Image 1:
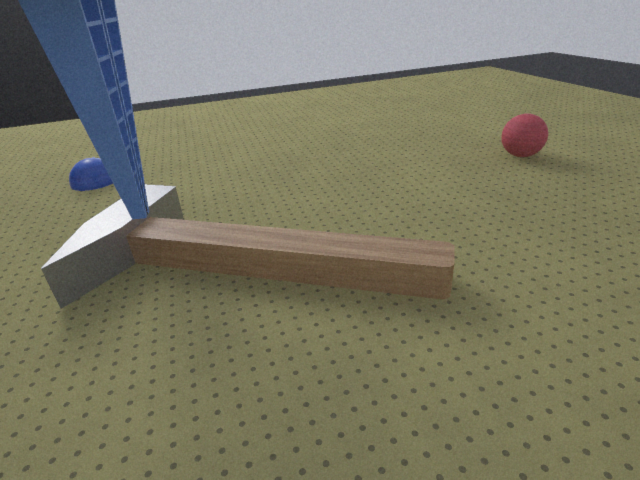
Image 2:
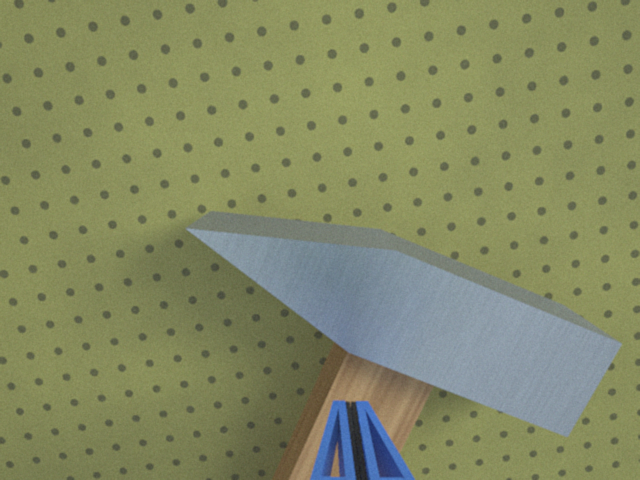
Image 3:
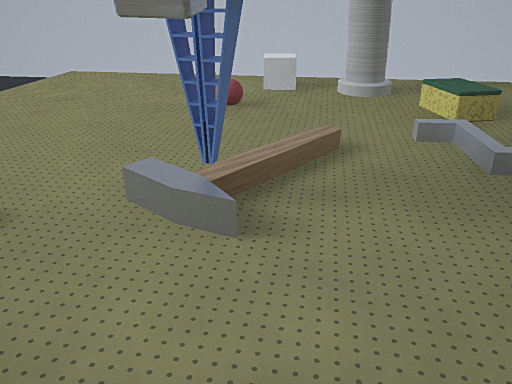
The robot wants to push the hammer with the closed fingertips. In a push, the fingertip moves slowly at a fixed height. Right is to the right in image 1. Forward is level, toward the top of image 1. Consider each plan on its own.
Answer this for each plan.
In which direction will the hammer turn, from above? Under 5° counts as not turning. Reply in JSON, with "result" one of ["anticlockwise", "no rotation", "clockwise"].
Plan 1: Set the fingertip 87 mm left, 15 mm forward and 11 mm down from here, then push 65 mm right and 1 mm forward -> {"result": "no rotation"}
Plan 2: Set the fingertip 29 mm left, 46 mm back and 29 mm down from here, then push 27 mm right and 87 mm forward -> {"result": "anticlockwise"}
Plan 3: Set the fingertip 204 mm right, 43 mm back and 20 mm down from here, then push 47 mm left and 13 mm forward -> {"result": "no rotation"}
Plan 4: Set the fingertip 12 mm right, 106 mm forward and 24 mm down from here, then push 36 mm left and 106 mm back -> {"result": "anticlockwise"}
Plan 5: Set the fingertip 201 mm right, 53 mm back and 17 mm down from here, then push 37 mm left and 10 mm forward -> {"result": "no rotation"}
